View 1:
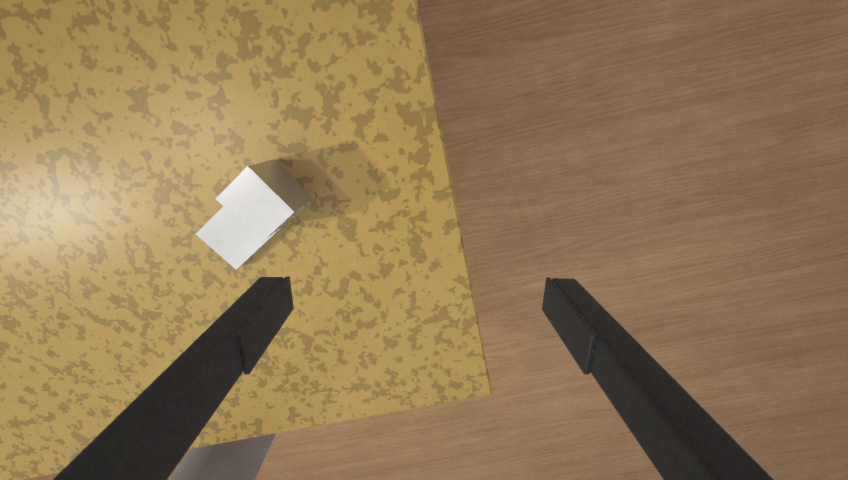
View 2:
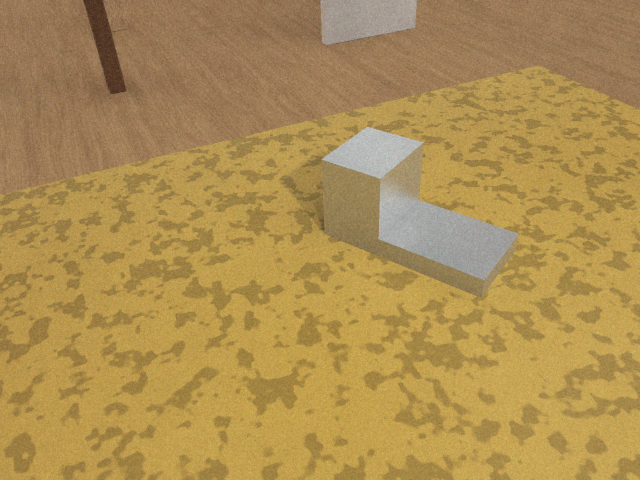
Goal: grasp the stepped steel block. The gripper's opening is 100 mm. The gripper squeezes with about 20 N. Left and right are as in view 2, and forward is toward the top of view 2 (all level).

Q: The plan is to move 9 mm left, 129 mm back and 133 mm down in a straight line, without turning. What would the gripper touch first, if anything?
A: Nothing
